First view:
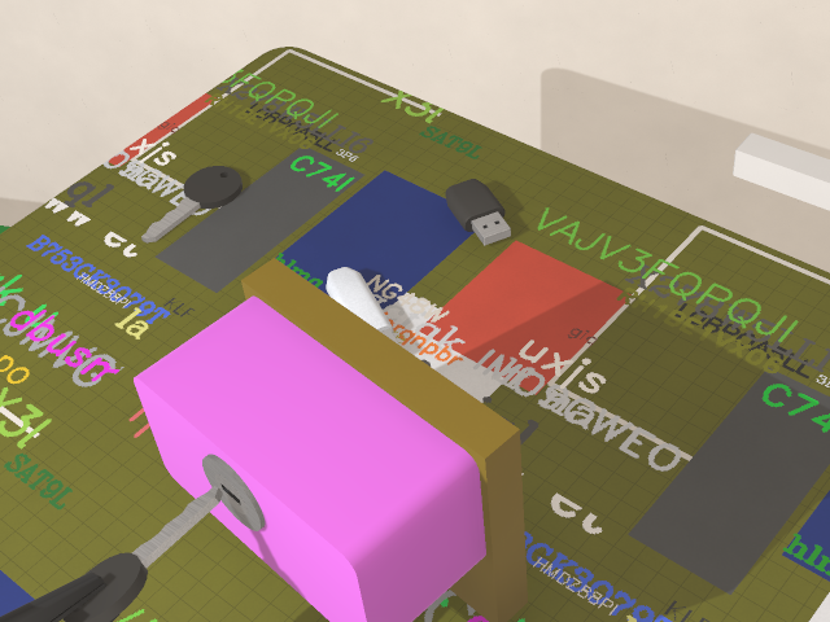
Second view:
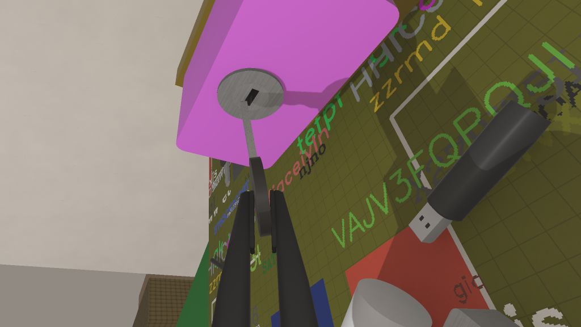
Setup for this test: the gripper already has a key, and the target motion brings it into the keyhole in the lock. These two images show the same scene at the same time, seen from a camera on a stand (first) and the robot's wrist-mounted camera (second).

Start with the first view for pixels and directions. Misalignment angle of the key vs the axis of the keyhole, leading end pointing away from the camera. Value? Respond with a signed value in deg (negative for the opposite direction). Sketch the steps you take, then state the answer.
If it were straight, the key would be seen about 75° from end-on
It's seen about 80° from end-on
Its rear end leans 80 - 75 = 5° away from the camera, so its leading end points toward the camera
Final answer: -5

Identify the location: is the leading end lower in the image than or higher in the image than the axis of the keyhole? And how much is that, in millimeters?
Higher, 3.2 mm

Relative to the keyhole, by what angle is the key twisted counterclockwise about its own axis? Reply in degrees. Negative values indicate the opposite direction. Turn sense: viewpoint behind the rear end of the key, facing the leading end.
27

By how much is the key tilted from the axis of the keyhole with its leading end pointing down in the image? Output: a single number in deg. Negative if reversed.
-4
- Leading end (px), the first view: [219, 489]
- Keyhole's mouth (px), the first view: [231, 494]
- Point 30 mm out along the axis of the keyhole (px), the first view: [144, 560]
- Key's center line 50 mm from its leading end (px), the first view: [77, 614]
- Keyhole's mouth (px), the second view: [250, 97]
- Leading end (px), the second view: [243, 103]
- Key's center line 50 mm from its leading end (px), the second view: [264, 221]
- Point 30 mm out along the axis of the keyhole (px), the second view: [254, 159]
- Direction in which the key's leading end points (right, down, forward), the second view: [-0.20, -0.82, 0.53]
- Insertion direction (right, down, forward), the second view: [-0.10, -0.81, 0.58]
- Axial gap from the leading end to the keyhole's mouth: 2.0 mm
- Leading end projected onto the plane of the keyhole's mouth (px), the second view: [243, 99]
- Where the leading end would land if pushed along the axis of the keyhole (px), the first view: [224, 485]

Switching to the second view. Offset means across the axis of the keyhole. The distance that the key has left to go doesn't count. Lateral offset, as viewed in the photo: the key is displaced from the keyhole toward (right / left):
Left

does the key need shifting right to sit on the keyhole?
yes
